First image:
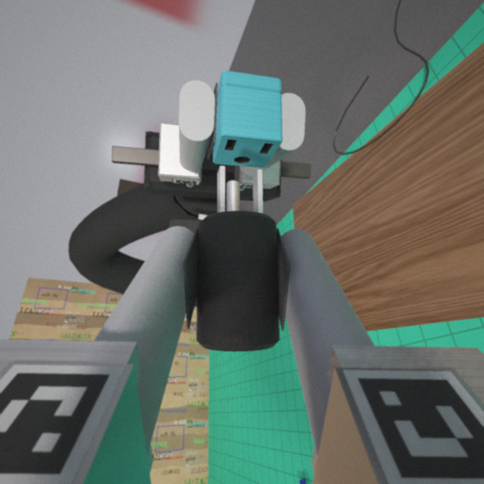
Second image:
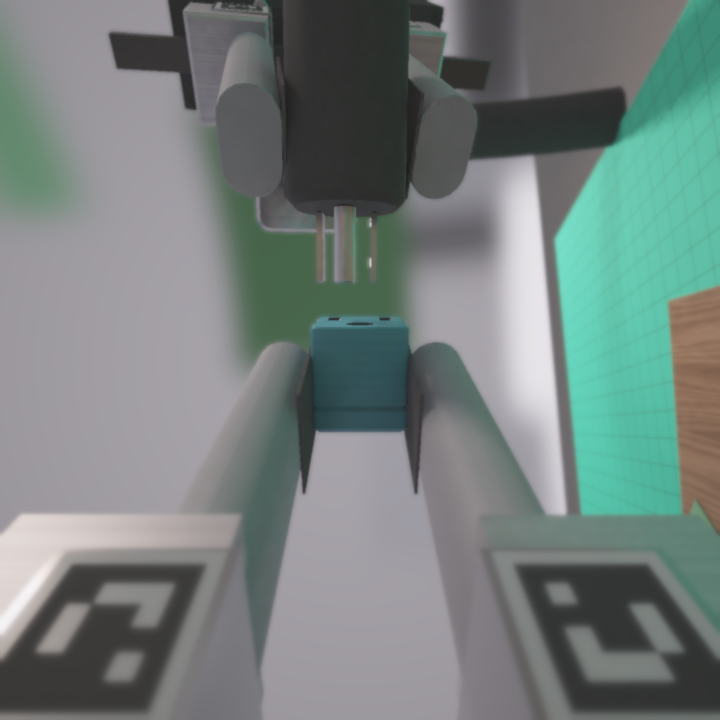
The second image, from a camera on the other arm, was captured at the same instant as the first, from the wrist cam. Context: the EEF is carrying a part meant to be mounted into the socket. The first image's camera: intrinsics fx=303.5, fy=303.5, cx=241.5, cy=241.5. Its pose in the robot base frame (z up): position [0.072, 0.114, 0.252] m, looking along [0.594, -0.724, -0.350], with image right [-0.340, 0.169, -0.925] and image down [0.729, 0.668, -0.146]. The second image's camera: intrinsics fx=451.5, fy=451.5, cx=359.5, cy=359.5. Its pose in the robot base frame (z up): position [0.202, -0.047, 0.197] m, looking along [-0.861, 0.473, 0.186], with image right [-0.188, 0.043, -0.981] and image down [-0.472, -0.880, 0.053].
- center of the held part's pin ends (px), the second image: (346, 282)

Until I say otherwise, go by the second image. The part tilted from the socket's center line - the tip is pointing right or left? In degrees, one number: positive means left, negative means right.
1

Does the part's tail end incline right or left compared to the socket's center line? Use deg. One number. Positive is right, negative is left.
1
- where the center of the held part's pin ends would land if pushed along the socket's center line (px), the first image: (236, 152)
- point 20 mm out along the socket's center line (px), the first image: (245, 206)
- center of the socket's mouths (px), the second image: (360, 321)
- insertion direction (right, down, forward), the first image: [0.00, -0.99, 0.16]

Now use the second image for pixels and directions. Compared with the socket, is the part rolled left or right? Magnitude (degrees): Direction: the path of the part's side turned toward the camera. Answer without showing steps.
1° left
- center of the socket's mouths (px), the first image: (245, 153)
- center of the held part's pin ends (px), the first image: (236, 176)
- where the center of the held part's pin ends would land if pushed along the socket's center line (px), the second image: (346, 321)
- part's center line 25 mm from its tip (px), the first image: (236, 245)
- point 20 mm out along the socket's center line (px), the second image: (360, 234)
